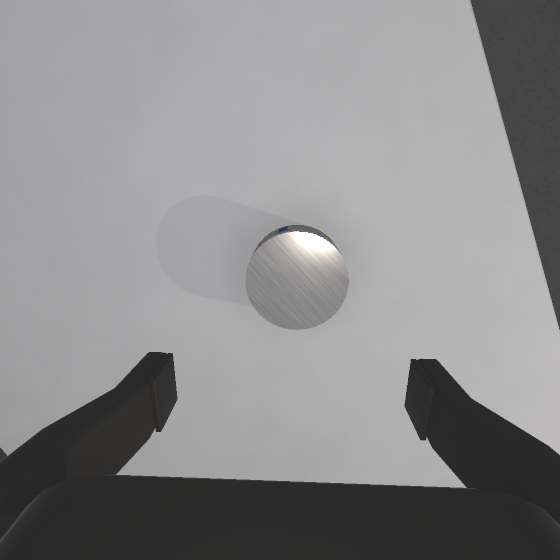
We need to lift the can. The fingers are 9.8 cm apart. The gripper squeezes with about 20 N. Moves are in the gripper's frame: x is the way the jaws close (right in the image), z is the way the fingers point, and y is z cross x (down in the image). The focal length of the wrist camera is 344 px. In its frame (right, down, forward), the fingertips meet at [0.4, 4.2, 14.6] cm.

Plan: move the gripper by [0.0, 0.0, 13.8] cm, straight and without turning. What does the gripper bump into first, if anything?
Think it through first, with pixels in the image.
Path of the gripper's tip: [290, 379] to [291, 280]
Height above the table: 17.8 cm to 4.0 cm
Nothing is in the way.
Answer: Nothing
